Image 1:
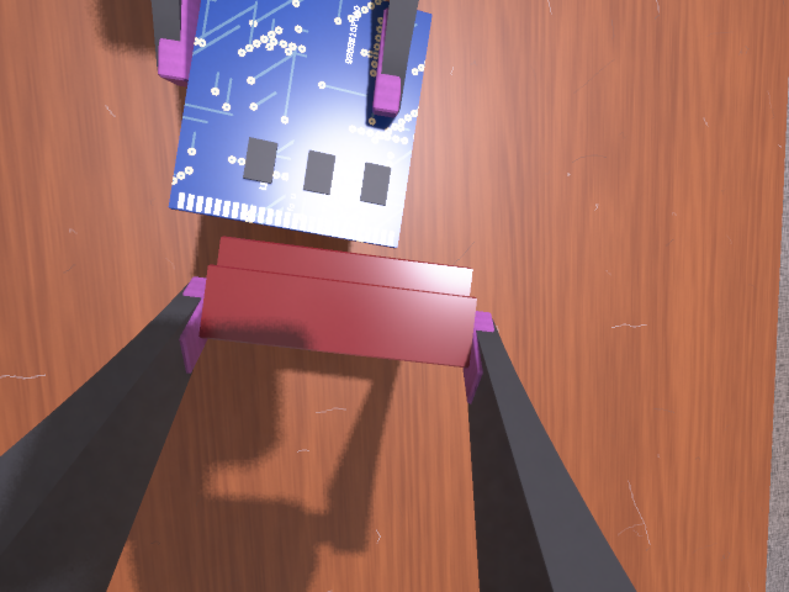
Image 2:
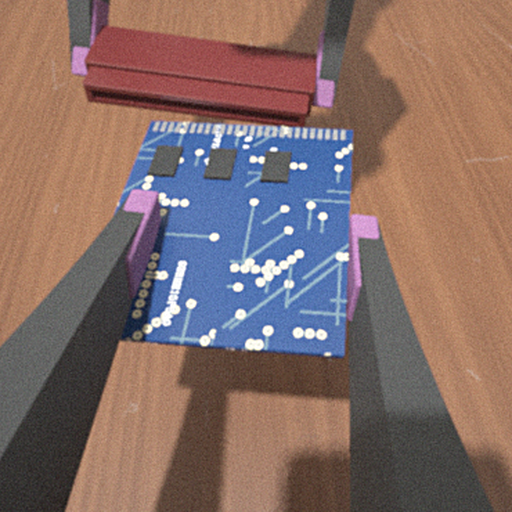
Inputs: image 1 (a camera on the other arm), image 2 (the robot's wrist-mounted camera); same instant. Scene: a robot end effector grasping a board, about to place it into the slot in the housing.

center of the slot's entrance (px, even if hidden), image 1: [349, 253]
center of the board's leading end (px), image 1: [288, 229]
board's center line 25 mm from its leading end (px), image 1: [304, 128]
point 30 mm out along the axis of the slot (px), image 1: [364, 132]
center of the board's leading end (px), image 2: [251, 127]
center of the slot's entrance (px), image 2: [196, 107]
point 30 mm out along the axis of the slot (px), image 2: [171, 195]
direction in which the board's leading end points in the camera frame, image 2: [0.09, -0.76, 0.64]
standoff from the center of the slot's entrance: 4.0 mm
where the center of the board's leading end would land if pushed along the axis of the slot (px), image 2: [252, 116]
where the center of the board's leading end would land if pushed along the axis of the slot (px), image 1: [286, 245]
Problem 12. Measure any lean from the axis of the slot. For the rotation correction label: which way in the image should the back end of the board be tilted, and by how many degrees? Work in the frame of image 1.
Left, 2°
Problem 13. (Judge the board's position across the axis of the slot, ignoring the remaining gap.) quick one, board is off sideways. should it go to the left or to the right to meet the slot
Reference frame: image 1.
to the right
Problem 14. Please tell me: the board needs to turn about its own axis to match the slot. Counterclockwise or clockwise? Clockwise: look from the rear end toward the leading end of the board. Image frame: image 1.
clockwise
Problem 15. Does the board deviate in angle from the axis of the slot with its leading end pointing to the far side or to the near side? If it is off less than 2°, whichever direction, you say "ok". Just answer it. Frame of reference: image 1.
ok
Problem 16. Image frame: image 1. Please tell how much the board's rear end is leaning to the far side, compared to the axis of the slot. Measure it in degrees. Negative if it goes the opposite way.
-1
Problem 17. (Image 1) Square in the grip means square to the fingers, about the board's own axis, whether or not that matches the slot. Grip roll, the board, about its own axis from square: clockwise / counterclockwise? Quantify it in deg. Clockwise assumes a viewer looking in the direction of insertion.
counterclockwise, 7°
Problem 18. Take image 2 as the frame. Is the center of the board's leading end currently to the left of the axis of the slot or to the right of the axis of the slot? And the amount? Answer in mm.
right, 15.3 mm
